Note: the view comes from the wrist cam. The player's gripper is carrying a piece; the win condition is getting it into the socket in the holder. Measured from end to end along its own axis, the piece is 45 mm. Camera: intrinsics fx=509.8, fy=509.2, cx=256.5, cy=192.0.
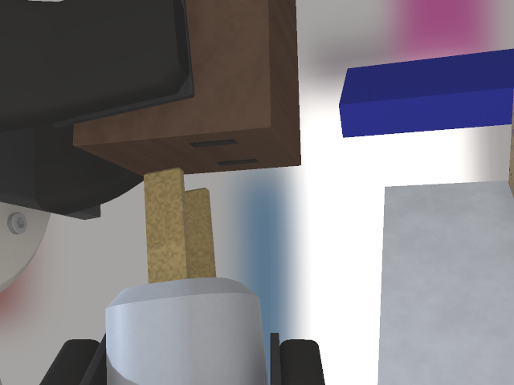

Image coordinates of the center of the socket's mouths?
(226, 153)
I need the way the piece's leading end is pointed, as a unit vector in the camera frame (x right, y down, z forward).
[-0.10, -0.95, 0.28]
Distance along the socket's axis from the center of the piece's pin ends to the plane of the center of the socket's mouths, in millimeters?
4.0 mm
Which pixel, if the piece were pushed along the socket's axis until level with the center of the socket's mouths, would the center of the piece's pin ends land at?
(178, 159)
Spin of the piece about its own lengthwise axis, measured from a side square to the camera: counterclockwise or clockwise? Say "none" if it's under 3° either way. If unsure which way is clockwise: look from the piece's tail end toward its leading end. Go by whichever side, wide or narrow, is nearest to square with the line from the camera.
Counterclockwise
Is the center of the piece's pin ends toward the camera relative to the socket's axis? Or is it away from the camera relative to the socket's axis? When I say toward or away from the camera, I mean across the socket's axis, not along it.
Away
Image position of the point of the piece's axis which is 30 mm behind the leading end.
(190, 361)
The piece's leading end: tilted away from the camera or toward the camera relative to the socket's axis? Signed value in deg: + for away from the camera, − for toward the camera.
6
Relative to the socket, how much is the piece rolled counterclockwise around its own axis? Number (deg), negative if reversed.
-1
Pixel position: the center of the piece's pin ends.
(178, 181)
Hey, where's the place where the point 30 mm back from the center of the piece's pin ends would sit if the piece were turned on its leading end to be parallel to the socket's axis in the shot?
(176, 361)
